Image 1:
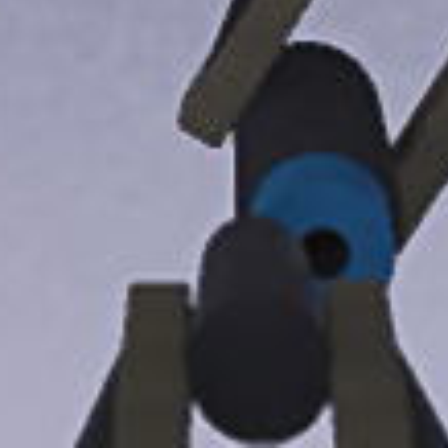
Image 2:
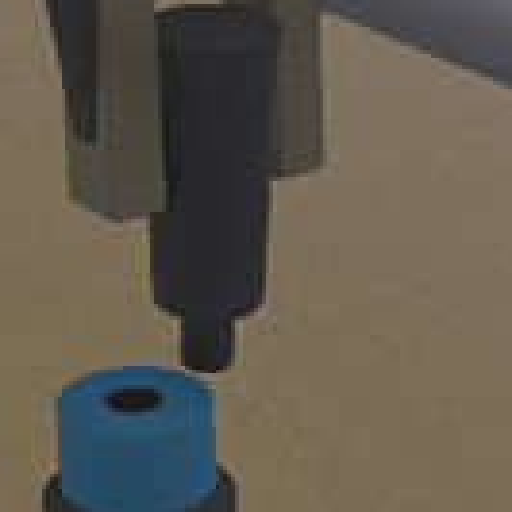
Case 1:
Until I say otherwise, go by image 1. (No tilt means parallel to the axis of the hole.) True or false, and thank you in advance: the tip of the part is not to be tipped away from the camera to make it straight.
True
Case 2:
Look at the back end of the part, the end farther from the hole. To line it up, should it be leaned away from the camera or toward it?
Away
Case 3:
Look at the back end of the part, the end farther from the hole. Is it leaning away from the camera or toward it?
Toward it
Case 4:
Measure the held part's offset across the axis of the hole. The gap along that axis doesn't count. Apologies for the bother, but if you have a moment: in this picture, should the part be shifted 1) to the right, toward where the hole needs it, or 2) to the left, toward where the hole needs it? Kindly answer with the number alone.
1
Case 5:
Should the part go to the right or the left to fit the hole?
It should go to the right.
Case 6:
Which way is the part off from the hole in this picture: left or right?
left
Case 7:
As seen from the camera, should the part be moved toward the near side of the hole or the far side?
far
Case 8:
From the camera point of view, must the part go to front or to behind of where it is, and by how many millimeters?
To behind, 1.7 mm
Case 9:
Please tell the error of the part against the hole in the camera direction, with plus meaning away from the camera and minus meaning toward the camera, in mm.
-1.7 mm
